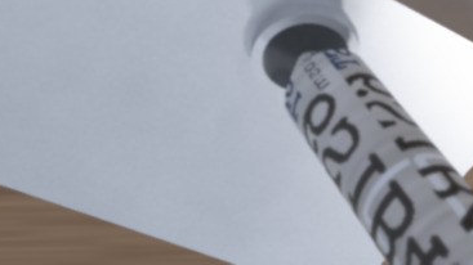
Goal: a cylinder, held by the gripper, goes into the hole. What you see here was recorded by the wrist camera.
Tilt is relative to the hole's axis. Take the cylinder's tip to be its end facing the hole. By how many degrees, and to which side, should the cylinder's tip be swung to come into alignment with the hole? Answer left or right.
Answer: 21 degrees, right
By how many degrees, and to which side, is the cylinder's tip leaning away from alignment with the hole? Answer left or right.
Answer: 21 degrees, left
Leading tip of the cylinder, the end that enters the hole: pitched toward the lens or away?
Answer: Away
